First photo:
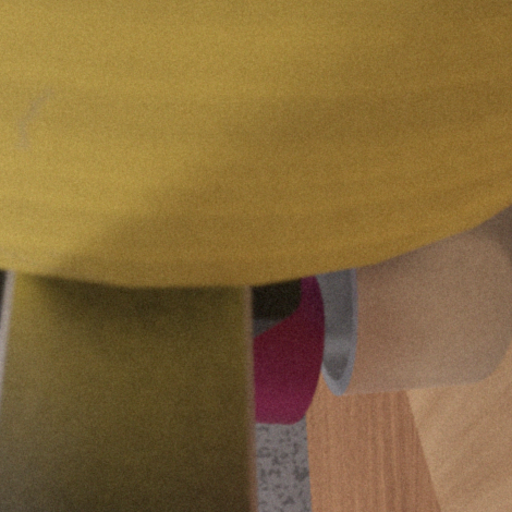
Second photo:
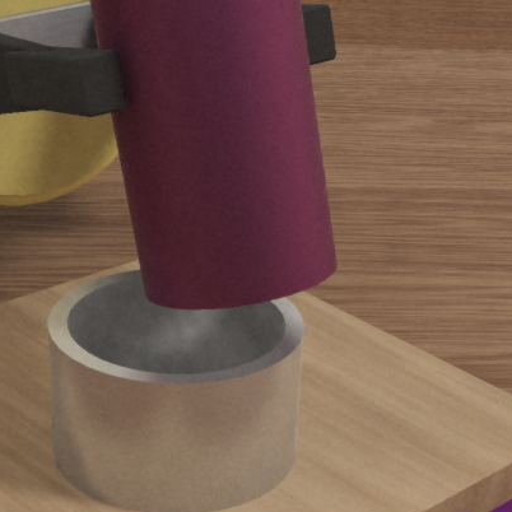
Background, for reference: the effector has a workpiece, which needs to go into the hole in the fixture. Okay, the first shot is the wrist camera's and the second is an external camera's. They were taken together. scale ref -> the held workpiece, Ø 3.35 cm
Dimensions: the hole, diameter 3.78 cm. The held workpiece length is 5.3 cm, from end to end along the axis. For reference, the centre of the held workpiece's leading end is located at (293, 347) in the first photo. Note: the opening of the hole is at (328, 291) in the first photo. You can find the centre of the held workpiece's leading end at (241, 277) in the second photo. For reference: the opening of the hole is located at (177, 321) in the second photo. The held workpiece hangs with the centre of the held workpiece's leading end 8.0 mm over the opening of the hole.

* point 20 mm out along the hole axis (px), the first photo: (232, 303)
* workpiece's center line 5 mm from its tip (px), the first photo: (270, 346)
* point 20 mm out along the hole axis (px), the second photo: (178, 214)
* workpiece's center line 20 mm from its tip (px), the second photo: (222, 164)
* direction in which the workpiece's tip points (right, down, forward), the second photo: [0.14, 0.93, 0.35]
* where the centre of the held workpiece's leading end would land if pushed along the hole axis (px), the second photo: (239, 319)
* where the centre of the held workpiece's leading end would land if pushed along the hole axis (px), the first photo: (331, 343)

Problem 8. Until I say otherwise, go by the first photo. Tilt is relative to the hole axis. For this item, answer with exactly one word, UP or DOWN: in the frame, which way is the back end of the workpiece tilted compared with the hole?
UP

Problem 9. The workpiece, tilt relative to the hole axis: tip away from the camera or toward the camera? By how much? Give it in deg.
11° away

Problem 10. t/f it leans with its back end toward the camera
true

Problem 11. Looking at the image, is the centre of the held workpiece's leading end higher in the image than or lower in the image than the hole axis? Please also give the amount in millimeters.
10.9 mm lower
